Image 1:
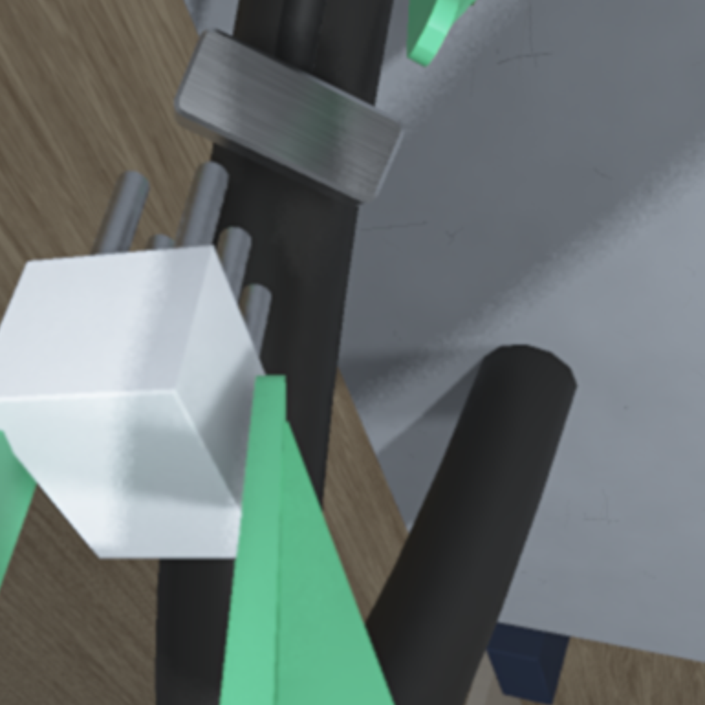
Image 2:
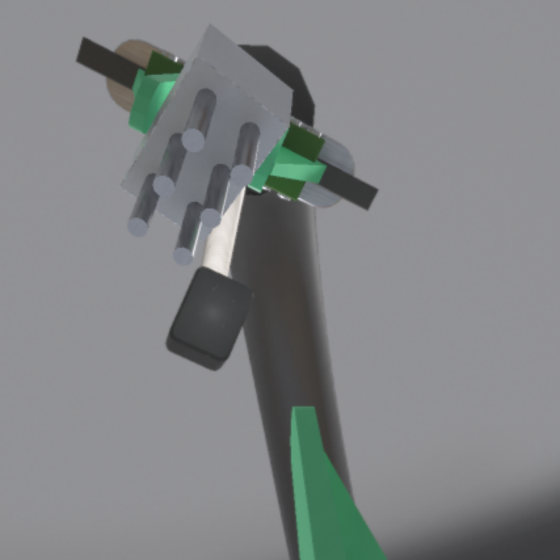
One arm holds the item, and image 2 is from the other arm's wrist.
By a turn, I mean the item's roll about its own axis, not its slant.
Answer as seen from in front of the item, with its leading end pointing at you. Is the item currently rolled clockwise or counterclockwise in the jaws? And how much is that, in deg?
clockwise, 13 deg
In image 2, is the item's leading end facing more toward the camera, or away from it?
toward
